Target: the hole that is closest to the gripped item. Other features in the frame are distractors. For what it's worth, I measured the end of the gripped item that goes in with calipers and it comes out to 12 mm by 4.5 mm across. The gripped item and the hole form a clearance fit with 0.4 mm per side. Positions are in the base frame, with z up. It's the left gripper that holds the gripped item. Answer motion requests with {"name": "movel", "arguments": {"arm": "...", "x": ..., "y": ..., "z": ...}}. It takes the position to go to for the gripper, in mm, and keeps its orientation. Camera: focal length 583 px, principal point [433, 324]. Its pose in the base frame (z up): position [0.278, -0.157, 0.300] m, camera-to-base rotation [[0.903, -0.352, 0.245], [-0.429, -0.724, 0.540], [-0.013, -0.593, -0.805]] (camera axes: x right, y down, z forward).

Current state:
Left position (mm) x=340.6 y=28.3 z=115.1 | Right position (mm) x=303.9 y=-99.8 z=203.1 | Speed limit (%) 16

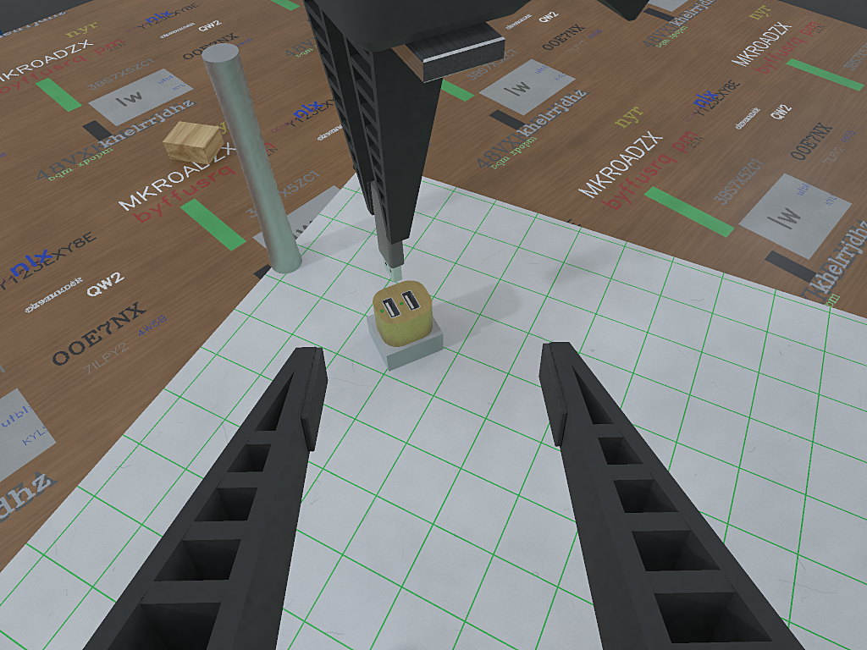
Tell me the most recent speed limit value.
16%
